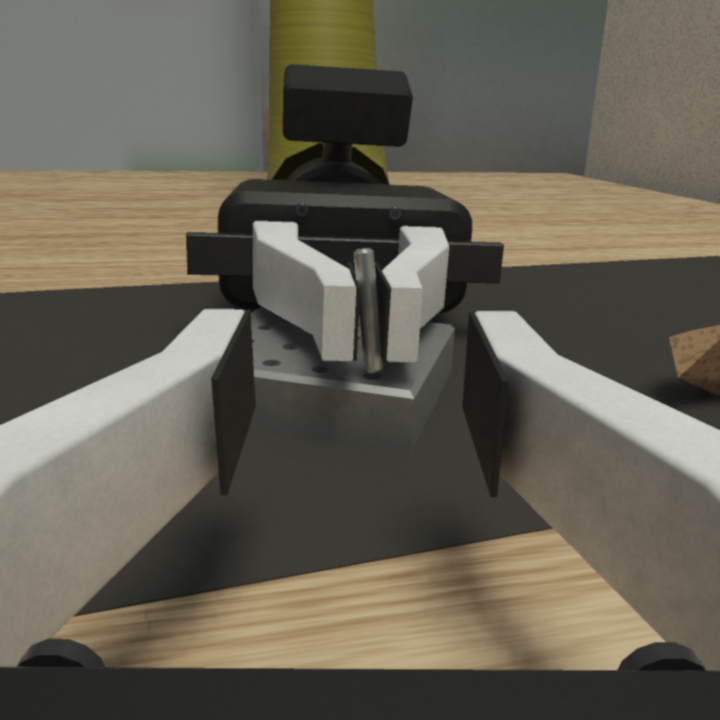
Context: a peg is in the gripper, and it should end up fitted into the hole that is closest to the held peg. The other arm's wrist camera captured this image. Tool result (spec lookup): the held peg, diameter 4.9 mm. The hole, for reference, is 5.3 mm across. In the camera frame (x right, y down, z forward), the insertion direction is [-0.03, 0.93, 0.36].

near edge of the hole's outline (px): (372, 379)
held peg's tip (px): (373, 371)
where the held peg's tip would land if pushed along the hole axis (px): (373, 381)
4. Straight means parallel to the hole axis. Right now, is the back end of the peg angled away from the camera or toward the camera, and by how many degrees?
Away from the camera, 7 degrees
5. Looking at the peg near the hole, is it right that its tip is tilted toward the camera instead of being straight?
Yes
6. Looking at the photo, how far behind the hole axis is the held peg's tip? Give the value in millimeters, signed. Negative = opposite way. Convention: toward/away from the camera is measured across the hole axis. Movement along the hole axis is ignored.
-4.1
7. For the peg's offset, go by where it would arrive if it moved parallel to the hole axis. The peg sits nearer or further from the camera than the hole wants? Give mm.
Nearer, 4.1 mm.
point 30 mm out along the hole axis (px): (376, 267)
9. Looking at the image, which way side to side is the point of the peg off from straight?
Right
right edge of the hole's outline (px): (382, 376)
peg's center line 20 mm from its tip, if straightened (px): (376, 297)
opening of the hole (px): (372, 376)
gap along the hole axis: 3.0 mm
